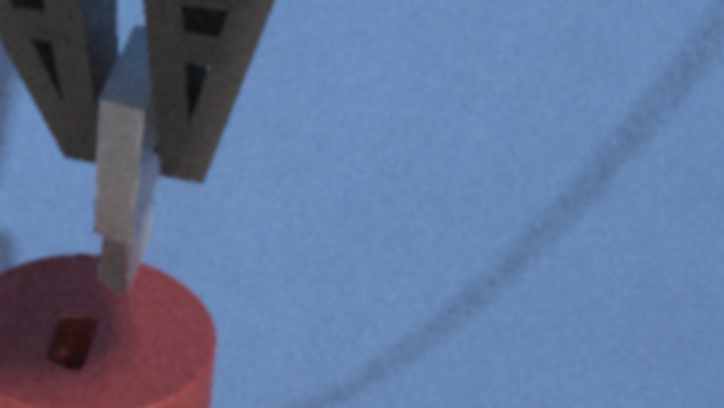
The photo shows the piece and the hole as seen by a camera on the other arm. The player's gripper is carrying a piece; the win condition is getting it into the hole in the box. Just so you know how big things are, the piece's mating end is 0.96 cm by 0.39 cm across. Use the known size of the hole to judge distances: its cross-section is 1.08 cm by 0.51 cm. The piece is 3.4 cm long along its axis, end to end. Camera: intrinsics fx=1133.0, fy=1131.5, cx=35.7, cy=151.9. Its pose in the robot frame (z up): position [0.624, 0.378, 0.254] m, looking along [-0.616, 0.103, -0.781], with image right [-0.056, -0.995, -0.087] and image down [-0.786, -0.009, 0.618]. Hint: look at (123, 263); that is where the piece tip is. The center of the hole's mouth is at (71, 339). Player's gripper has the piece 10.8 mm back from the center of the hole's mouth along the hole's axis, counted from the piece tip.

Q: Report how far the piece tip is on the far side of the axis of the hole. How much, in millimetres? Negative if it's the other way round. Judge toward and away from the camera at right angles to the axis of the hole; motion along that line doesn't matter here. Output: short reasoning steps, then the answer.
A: Leading end at (123, 263), hole at (71, 339)
Gap along the axis ≈ 10.8 mm
Pushed straight in, it lands at (120, 333)
Its miss has a component of 8.2 px further from the camera
Scale that way ≈ 5.09 px/mm
Offset = 8.2 / 5.09 = 1.6 mm
Answer: 1.6

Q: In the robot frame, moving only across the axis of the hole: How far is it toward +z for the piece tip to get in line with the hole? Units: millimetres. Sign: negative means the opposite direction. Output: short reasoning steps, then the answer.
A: Move to the right ≈ -6.2 mm, along [-0.04, -1.00, -0.03]
Move further from the camera ≈ -1.6 mm, along [-0.14, 0.03, -0.99]
z: -6.2 × -0.03 + -1.6 × -0.99 = 1.8 mm
Answer: 1.8

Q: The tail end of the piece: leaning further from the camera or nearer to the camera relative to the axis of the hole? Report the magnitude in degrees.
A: nearer, 19 degrees

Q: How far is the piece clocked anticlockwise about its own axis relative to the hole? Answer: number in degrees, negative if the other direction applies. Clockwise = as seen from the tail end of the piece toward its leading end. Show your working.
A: Across its leading end, its midline runs from (109, 259) to (137, 268)
Matched to the hole, that would run from (108, 260) to (138, 266)
So it's rolled about 6° clockwise
Answer: -6

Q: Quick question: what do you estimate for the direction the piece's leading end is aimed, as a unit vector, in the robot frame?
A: [-0.98, 0.06, -0.18]

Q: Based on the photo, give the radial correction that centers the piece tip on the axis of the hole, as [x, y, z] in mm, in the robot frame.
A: [0.5, 6.1, 1.8]
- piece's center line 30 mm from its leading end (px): (137, 91)
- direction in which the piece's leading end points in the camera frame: [0.01, 0.66, 0.75]
